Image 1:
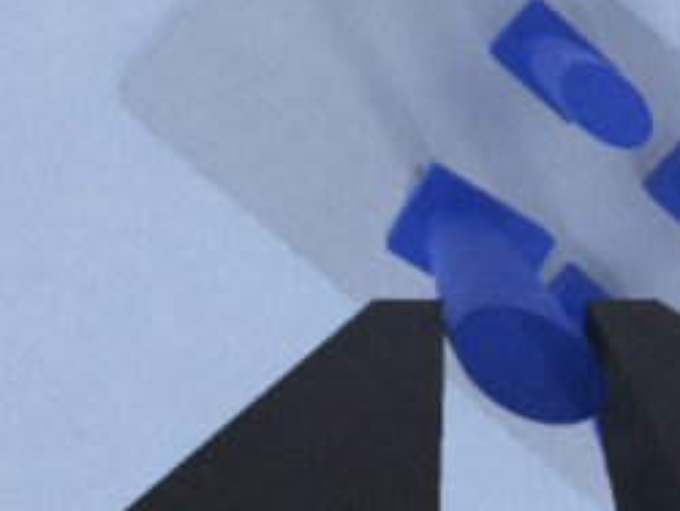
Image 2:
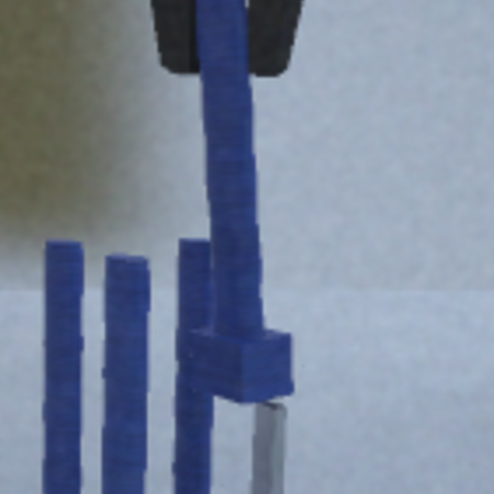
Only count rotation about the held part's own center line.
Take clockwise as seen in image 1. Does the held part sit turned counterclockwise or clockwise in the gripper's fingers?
Clockwise

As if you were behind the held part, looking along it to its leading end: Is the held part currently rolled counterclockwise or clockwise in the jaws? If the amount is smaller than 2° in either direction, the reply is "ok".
Clockwise

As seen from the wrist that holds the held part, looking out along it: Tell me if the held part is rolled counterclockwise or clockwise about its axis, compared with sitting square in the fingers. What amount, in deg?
Clockwise, 32°
